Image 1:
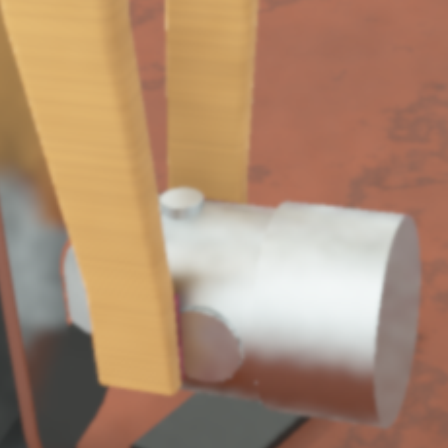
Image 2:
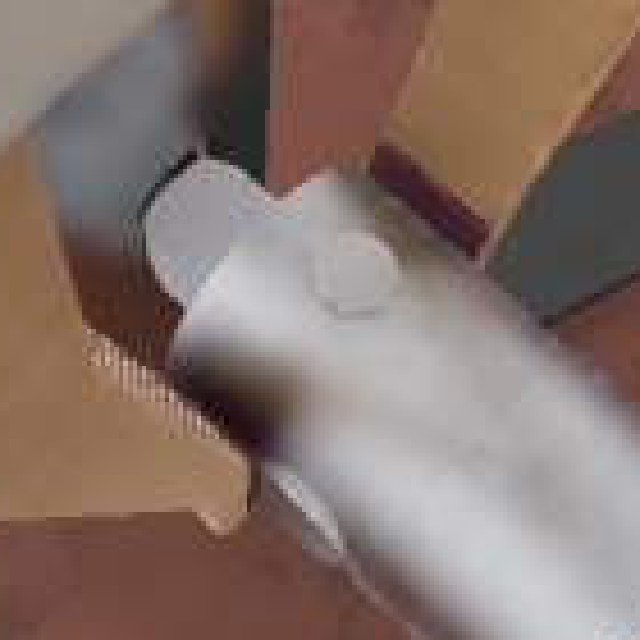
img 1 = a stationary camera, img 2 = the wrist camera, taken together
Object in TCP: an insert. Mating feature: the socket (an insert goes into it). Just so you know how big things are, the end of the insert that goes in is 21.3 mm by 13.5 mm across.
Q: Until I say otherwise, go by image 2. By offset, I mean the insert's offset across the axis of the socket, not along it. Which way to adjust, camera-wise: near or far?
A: Far.
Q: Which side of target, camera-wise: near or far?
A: Near.
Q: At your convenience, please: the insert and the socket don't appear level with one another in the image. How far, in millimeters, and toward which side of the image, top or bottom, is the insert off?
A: Toward the bottom, 1 mm
